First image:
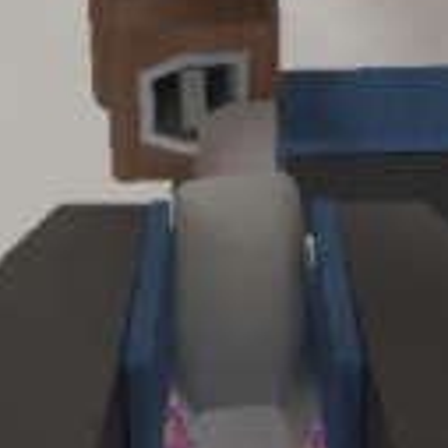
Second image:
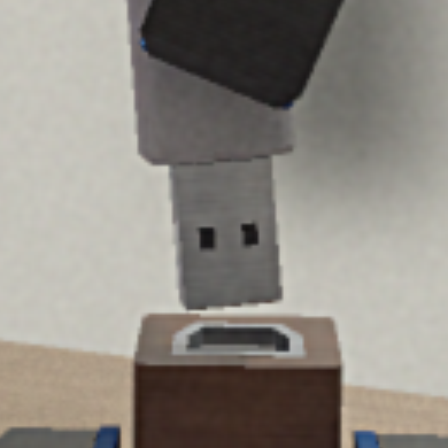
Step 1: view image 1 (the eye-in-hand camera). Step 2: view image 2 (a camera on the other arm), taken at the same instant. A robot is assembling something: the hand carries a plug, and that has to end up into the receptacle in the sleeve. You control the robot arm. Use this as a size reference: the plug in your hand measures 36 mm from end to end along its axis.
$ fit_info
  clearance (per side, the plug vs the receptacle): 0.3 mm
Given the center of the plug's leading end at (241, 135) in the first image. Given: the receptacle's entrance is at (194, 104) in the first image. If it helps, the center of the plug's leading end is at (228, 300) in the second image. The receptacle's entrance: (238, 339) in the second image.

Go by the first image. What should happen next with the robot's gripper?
Swing the plug's tail end 5° right and 5° toward the camera, pivoting on its tip. Roll it 9° clockwise, as seen from its tail end. Move the plug 3.9 mm left and 1.3 mm toward the camera. Then push it straight in.
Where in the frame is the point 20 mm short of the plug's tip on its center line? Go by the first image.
(243, 291)
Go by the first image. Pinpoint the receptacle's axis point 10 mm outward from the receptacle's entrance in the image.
(202, 166)
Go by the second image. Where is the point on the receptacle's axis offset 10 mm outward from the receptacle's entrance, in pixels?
(239, 222)
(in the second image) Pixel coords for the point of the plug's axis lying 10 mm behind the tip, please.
(218, 179)
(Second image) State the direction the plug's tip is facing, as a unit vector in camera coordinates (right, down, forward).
[0.08, 1.00, -0.03]
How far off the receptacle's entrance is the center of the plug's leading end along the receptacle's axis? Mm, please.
4.3 mm
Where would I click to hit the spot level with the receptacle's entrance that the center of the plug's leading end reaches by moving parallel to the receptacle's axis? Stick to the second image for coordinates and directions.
(227, 351)
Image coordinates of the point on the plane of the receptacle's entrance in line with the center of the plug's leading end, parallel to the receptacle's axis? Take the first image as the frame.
(236, 109)
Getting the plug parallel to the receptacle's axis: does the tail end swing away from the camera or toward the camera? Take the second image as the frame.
Toward
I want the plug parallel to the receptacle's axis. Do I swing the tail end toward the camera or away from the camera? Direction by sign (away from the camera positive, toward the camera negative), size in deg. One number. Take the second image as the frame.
-5
